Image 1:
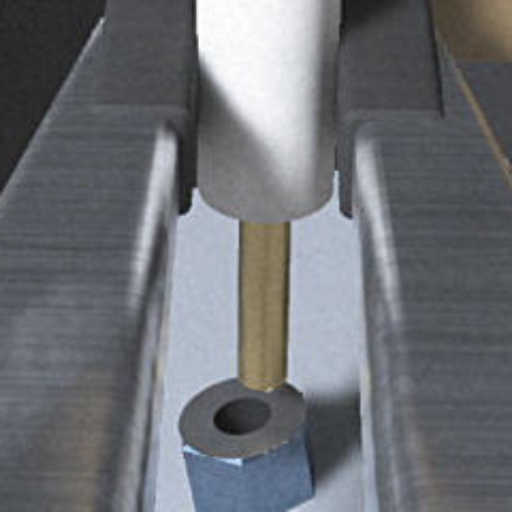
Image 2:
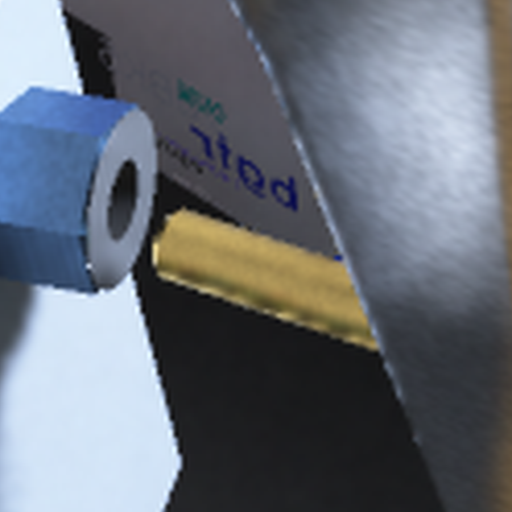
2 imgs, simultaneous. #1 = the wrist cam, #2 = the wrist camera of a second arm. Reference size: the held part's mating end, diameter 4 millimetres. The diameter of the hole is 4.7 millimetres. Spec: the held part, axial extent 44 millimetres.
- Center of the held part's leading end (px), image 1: (262, 380)
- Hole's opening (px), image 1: (242, 416)
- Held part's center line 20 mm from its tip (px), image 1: (266, 163)
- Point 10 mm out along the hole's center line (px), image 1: (222, 314)
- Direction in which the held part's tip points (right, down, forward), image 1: [-0.01, 0.89, 0.46]
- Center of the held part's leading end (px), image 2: (165, 240)
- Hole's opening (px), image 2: (122, 200)
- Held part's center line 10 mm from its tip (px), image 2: (327, 295)
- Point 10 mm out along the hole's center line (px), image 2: (293, 231)
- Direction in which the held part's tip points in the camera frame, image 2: [-0.92, -0.30, 0.23]
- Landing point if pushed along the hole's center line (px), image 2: (110, 230)
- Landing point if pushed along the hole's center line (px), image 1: (268, 413)
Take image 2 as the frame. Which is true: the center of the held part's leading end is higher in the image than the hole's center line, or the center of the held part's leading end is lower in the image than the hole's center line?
Lower
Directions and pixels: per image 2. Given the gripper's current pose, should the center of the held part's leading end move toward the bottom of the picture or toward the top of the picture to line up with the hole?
Up
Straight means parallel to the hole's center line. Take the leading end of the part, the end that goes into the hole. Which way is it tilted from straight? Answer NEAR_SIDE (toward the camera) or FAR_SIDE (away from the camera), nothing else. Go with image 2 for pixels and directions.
FAR_SIDE
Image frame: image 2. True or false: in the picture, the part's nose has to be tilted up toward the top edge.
False
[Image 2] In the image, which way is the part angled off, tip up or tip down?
Tip up
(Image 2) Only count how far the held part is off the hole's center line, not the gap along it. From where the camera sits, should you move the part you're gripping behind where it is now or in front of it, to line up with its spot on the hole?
Behind
